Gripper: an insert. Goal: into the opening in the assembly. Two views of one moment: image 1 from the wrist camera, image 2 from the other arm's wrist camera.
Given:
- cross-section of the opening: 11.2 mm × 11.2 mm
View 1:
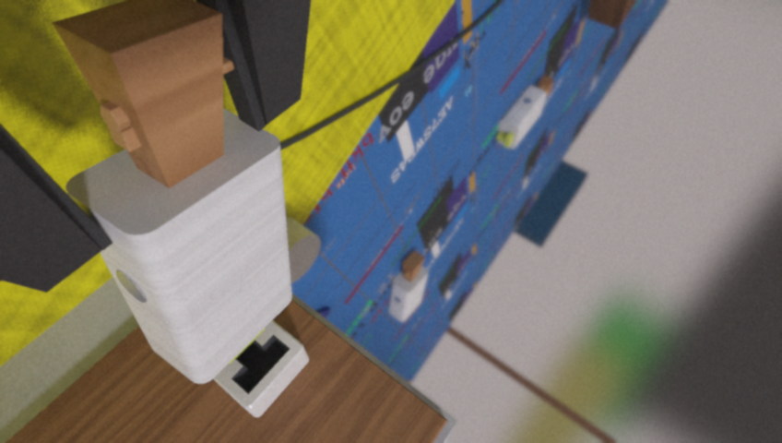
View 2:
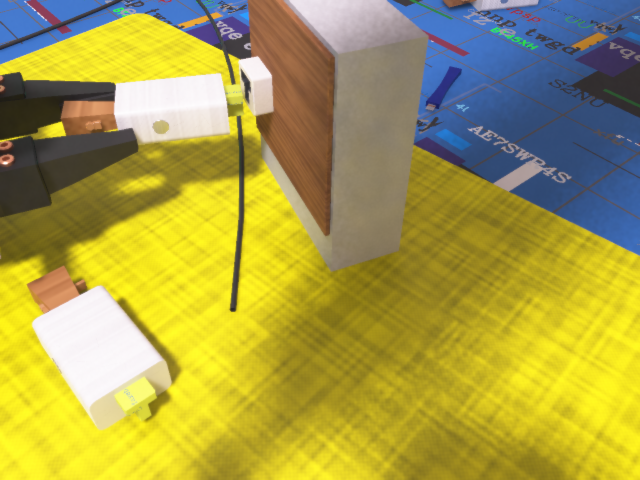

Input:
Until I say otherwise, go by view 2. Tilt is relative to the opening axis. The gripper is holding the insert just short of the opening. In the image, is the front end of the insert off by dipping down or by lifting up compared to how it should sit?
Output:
down
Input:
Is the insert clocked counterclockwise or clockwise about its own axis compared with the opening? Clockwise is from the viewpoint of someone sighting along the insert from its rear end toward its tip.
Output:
counterclockwise
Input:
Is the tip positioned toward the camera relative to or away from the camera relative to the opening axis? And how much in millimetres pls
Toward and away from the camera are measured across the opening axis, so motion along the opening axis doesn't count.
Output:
away, 2.9 mm
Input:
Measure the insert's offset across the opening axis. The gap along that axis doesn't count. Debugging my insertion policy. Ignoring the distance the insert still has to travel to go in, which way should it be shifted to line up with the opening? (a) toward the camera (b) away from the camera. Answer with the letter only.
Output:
a
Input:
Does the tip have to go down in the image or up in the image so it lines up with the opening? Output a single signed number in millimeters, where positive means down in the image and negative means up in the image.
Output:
-4.5
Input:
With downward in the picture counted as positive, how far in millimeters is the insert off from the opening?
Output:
+4.5 mm
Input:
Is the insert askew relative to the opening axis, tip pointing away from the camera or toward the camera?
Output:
toward
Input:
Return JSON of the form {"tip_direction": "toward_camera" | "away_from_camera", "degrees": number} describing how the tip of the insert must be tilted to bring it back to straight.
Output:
{"tip_direction": "away_from_camera", "degrees": 10}
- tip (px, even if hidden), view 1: (230, 334)
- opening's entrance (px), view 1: (250, 353)
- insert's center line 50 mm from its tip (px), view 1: (175, 136)
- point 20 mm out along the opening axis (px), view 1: (219, 314)
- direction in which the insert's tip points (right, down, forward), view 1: [-0.12, 0.68, 0.72]
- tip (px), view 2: (242, 101)
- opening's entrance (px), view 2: (246, 88)
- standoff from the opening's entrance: 1.9 mm
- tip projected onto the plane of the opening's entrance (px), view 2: (247, 100)
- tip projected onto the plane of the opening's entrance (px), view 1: (233, 338)
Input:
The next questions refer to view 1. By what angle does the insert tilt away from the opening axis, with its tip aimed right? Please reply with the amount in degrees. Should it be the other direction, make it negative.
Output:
-7
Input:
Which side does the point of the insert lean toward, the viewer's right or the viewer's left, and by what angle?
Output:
The viewer's left, 7°
